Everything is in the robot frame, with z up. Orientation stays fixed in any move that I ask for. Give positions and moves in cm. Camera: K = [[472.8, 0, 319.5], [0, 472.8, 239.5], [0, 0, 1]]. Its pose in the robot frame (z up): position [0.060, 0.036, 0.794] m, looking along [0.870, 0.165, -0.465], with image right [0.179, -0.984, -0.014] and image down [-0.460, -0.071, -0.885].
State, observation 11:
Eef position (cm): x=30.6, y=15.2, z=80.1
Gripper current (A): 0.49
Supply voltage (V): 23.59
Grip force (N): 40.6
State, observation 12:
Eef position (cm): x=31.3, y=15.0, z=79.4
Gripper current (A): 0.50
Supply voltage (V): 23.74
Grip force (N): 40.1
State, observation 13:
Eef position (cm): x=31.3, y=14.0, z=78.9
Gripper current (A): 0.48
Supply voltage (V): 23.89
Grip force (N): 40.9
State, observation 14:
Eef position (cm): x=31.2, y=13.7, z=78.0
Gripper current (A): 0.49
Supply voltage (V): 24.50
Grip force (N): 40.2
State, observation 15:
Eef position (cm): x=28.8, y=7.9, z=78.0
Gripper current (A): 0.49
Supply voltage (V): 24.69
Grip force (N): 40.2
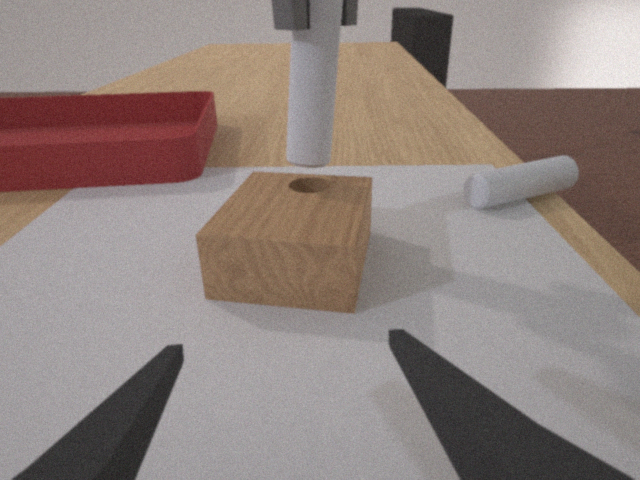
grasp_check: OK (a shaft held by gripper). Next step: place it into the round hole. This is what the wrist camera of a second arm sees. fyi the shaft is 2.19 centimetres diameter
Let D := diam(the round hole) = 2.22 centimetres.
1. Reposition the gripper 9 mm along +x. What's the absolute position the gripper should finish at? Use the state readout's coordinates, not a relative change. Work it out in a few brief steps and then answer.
Now at x=28.8, y=7.9, z=78.0
Move by x=0.9, y=0.0, z=0.0
x: 28.8 + 0.9 = 29.7
y: 7.9 + 0.0 = 7.9
z: 78.0 + 0.0 = 78.0
=> x=29.7, y=7.9, z=78.0
